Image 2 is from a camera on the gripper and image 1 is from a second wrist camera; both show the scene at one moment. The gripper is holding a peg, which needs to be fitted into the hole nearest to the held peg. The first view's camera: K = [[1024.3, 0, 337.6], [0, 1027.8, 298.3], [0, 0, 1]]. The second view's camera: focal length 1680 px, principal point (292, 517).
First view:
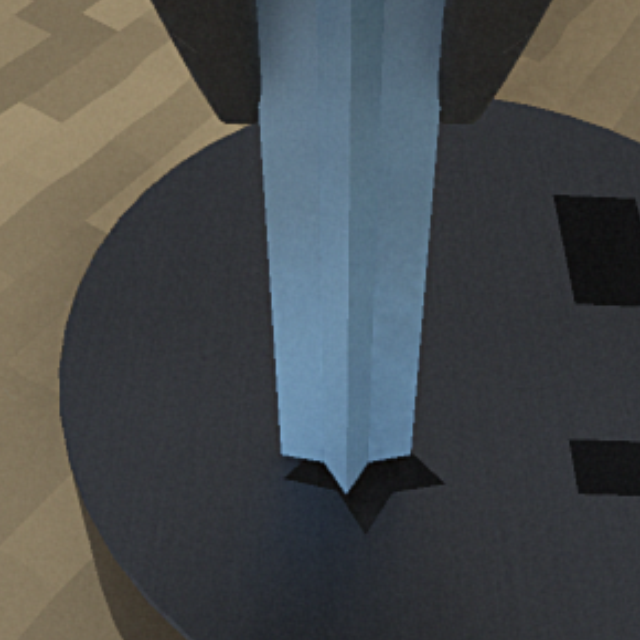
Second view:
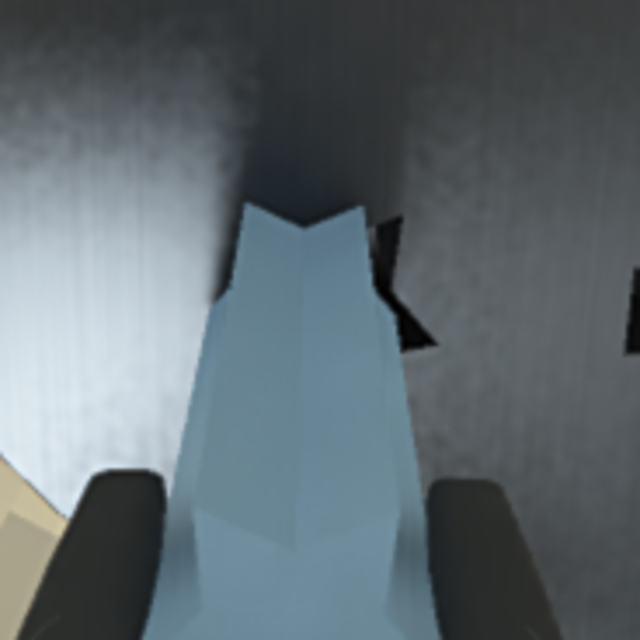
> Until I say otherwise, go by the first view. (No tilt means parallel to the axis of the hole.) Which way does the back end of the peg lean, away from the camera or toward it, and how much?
Away from the camera, 3 degrees.
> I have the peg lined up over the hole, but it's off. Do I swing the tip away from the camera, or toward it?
Away from the camera.
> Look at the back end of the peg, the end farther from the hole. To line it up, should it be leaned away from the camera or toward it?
Toward it
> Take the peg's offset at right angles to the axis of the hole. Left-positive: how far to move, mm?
-4 mm
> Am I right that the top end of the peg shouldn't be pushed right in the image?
No
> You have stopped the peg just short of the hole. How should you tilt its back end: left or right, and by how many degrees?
Right, 4°
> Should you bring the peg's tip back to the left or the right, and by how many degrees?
The left, 4°
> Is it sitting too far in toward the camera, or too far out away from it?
Too far out away from it
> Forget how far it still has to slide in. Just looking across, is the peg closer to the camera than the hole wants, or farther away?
farther away
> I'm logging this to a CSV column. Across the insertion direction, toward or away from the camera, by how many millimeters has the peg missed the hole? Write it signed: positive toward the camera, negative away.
-3
